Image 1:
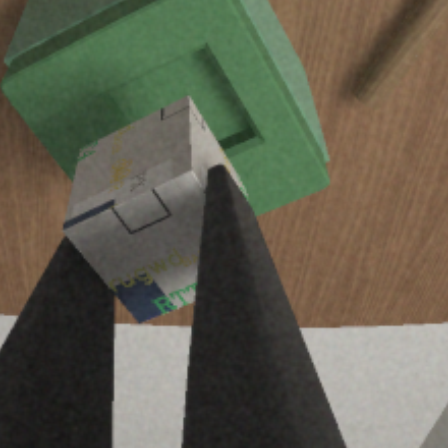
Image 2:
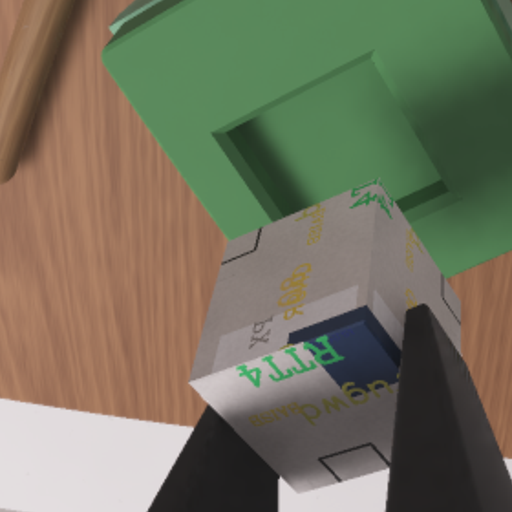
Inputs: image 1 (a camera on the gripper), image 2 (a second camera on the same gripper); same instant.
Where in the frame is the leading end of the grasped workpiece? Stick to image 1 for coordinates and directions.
(164, 168)
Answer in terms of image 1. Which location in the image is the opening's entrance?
(180, 120)
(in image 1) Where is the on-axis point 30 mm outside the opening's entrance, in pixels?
(176, 184)
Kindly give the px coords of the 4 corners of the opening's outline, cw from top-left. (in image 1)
(100, 100), (203, 51), (257, 140), (159, 182)
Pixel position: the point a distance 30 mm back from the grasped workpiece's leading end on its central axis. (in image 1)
(163, 241)
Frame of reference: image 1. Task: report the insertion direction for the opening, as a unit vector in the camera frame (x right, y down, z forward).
[-0.02, -0.50, 0.87]
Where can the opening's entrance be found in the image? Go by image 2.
(337, 166)
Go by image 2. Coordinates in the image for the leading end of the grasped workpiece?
(345, 271)
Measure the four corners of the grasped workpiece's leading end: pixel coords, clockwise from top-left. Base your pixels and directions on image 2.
(227, 240), (379, 176), (460, 300), (317, 351)
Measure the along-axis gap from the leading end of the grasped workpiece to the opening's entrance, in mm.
30.0 mm
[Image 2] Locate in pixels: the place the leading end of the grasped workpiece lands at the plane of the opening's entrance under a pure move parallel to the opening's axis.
(352, 188)
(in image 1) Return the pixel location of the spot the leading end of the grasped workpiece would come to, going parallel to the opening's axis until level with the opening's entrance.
(169, 106)
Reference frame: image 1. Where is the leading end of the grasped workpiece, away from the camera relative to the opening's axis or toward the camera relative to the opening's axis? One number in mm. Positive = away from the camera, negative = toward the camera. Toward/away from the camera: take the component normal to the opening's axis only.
-4.8
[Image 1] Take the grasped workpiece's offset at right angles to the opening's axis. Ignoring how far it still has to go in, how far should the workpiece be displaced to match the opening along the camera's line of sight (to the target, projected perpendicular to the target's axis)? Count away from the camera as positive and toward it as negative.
+4.8 mm
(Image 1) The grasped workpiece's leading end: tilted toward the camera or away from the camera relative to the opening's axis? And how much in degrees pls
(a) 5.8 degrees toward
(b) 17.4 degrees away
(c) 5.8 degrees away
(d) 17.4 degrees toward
c
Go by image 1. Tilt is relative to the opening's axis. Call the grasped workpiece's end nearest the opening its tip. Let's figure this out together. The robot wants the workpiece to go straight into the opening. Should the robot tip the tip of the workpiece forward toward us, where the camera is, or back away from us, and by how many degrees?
Forward toward us, 5.8 degrees.
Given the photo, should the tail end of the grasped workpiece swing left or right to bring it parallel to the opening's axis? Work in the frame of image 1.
left
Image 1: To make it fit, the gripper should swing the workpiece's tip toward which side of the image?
Right
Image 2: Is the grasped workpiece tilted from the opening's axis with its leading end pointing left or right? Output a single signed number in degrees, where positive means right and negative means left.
+1.5
